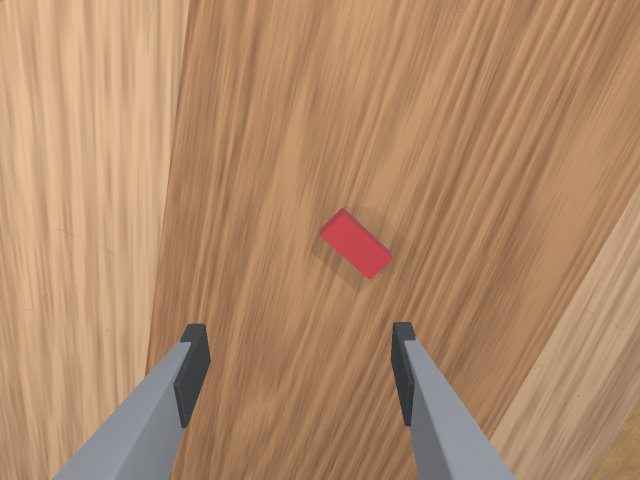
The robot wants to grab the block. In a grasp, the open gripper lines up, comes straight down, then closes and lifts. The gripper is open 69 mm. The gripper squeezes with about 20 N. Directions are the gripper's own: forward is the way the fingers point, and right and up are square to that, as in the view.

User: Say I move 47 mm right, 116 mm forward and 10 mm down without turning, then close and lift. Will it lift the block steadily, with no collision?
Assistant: No

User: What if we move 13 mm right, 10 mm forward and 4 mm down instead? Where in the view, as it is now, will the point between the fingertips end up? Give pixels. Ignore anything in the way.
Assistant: (333, 335)

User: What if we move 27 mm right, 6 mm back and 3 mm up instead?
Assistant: (374, 345)

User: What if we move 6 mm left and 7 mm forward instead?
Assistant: (285, 330)

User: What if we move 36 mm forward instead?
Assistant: (303, 293)

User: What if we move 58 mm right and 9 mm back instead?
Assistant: (460, 357)

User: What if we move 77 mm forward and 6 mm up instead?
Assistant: (306, 242)

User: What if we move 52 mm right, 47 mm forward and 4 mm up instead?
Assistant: (414, 272)

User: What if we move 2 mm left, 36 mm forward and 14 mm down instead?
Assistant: (300, 319)
